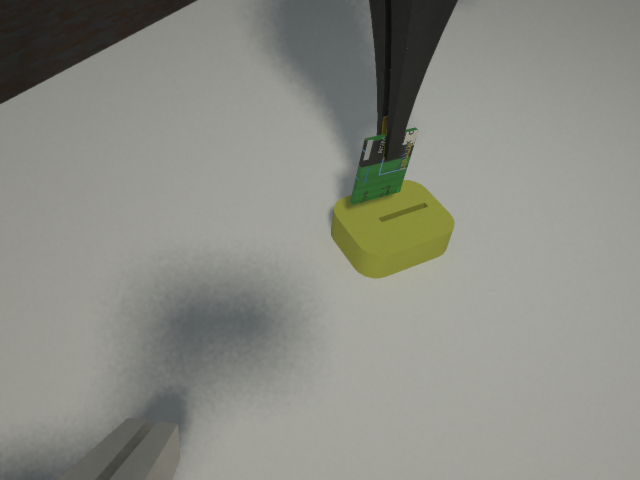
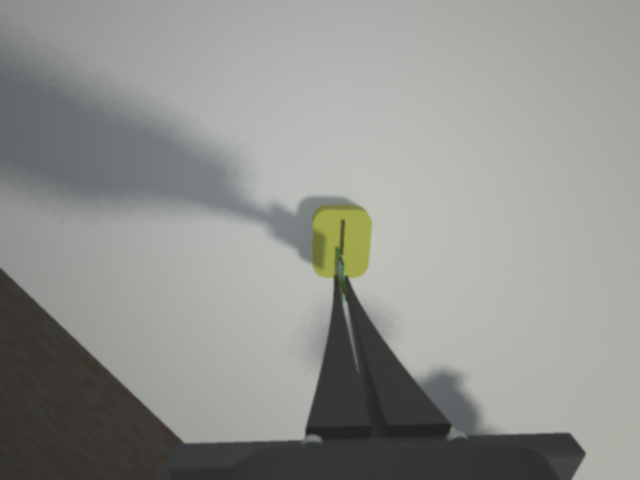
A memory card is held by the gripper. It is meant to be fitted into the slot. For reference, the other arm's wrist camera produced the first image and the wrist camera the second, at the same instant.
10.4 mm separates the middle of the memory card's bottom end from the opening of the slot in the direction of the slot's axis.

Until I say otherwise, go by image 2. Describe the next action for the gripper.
Swing the memory card's tail end 4° away from the camera, pivoting on its leading end. Shift the memory card 7.8 mm right and 12.3 mm toward the camera. Then slide it straight in.
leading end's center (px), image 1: [375, 197]
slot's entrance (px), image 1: [403, 212]
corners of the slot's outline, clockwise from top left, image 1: [378, 218], [424, 202], [428, 206], [381, 222]
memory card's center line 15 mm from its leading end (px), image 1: [382, 168]
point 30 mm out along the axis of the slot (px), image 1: [417, 157]
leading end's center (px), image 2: [336, 264]
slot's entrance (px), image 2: [342, 238]
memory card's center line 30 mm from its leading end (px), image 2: [341, 284]
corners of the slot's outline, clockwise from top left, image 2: [340, 219], [345, 219], [343, 255], [339, 255]
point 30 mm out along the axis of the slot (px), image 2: [347, 256]
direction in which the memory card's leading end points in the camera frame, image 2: [-0.04, -0.28, 0.96]
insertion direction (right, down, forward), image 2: [-0.04, -0.35, 0.94]
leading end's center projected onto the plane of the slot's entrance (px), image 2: [334, 258]
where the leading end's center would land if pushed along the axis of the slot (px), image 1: [371, 215]
